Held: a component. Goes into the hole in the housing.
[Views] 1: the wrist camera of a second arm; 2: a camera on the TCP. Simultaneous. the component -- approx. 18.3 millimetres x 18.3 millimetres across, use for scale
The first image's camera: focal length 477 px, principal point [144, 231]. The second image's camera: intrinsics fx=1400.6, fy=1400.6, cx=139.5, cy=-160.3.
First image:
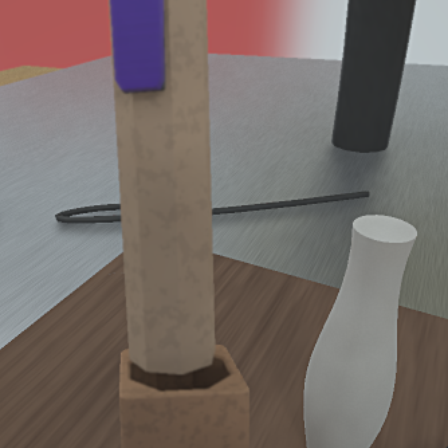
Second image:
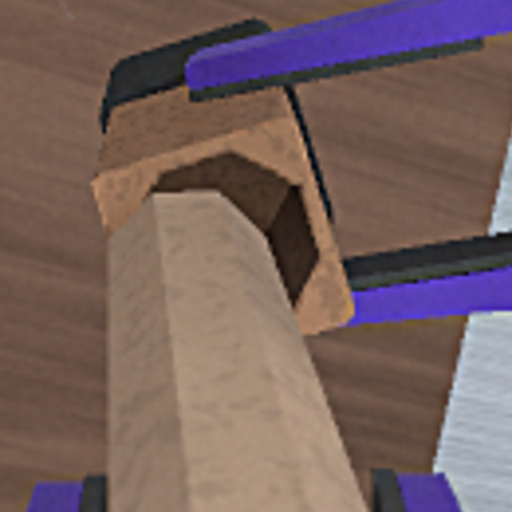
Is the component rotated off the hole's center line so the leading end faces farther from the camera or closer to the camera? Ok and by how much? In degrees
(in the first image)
Farther, 3°

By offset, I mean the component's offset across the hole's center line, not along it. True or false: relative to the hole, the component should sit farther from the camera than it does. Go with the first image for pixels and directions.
False

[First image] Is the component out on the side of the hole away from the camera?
Yes

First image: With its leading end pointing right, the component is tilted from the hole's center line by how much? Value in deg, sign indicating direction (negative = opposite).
1

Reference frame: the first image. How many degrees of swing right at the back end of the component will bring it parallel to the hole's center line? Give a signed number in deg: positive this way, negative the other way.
1
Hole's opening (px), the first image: [178, 367]
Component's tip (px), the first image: [172, 354]
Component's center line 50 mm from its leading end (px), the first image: [163, 129]
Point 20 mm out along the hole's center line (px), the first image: [175, 277]
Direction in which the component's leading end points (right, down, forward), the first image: [0.05, 0.98, 0.17]
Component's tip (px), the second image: [187, 270]
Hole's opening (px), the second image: [223, 249]
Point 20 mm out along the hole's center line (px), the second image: [229, 309]
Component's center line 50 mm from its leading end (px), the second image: [221, 471]
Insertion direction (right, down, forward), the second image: [0.03, -0.02, 1.00]
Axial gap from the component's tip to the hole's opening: 1 mm
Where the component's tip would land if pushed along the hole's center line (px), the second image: [187, 267]
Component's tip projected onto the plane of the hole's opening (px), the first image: [172, 359]

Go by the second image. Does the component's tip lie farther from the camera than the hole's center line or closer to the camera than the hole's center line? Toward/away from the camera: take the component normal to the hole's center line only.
Farther

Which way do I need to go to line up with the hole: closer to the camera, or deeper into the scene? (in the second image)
Closer to the camera.
